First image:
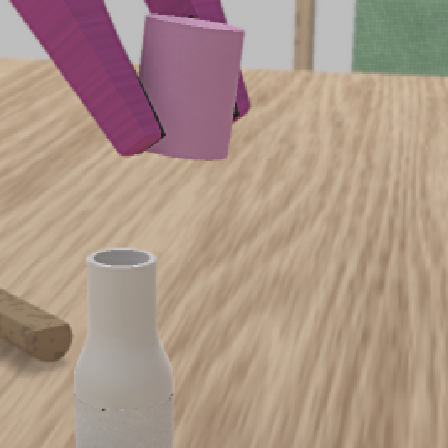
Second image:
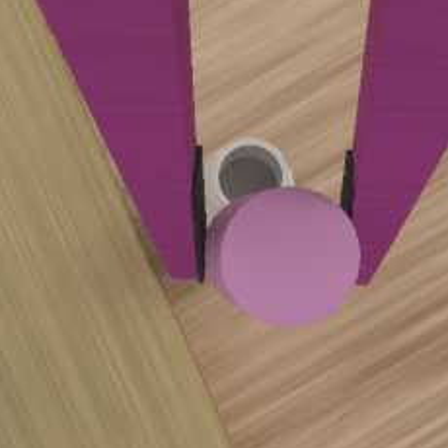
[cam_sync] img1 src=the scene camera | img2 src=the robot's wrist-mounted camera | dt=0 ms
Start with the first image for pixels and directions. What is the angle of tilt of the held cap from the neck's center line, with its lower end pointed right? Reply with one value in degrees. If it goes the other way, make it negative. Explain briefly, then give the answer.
Lower end at (179, 150)
20 mm back along its center line: (191, 53)
If it were straight, that would be at (179, 53)
The difference has a component of 12.1 px right
At about 4.84 px/mm, that's 12.1 / 4.84 = 2.5 mm
Its top leans asin(2.5 / 20) = 7° that way, so its lower end points left
Answer: -7
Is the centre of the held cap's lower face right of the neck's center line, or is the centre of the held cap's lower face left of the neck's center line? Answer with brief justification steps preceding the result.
Lower end at (179, 150), neck at (121, 257)
Gap along the axis ≈ 26.9 mm
Pushed straight on, it lands at (178, 271)
Its miss has a component of 56.9 px right
Scale that way ≈ 4.46 px/mm
Offset = 56.9 / 4.46 = 12.8 mm
Answer: right
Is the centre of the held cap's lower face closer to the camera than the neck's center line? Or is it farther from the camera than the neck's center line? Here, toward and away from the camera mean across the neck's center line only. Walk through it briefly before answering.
Lower end at (179, 150), neck at (121, 257)
Gap along the axis ≈ 26.9 mm
Pushed straight on, it lands at (178, 271)
Its miss has a component of 13.7 px closer to the camera
Scale that way ≈ 1.3 px/mm
Offset = 13.7 / 1.3 = 10.5 mm
Answer: closer
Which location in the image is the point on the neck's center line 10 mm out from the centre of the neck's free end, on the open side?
(121, 214)
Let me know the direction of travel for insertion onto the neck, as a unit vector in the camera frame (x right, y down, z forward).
[-0.02, 0.92, 0.39]
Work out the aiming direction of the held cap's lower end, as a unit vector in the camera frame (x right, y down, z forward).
[-0.14, 0.93, 0.35]
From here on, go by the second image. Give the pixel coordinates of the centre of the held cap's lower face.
(261, 252)
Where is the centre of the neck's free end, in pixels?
(250, 177)
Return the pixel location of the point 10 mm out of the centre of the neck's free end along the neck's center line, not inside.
(252, 170)
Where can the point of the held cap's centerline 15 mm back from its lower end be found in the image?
(277, 255)
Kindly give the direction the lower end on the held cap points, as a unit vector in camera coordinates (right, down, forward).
[-0.16, -0.04, 0.99]
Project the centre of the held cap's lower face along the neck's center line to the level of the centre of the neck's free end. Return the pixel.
(254, 258)
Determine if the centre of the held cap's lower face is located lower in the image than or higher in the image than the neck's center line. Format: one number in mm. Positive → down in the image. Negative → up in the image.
16.6
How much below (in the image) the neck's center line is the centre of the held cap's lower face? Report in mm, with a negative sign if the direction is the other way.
16.6
